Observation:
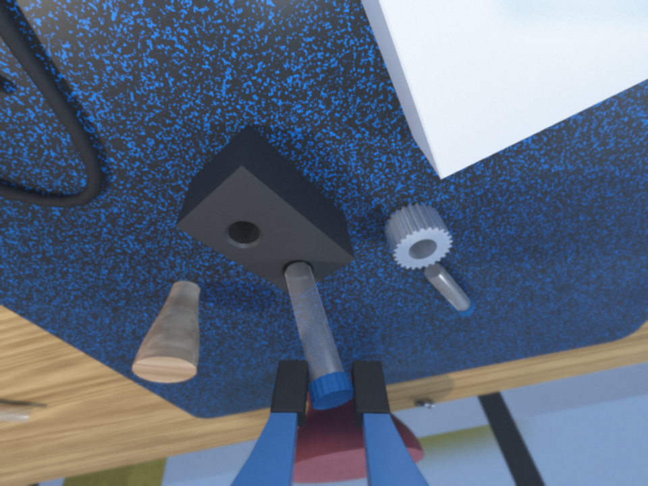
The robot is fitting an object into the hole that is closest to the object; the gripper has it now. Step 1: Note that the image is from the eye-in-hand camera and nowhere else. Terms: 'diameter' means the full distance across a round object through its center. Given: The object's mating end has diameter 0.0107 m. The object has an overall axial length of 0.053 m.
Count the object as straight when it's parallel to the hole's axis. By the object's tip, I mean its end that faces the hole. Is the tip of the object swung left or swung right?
It's swung left.

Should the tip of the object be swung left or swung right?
It should be swung right.

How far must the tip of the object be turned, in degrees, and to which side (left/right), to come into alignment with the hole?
9 degrees, right

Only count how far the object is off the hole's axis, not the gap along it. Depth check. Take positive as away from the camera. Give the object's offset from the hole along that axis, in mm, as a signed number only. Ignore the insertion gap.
-1.5

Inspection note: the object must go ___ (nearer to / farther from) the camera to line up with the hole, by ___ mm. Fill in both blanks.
Farther from, 1.5 mm

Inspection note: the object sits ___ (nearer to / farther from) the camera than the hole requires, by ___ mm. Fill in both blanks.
Nearer to, 1.5 mm
